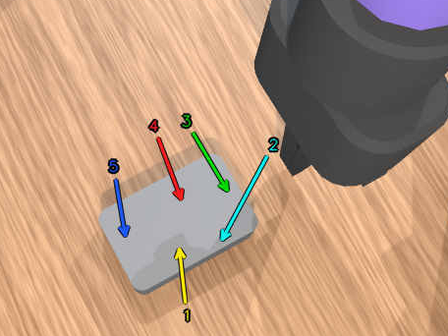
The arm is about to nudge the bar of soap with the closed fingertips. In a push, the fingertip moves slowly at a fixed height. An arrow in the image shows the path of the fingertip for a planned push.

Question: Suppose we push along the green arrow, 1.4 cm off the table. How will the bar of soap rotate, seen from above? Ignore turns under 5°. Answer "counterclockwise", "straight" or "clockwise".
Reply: clockwise
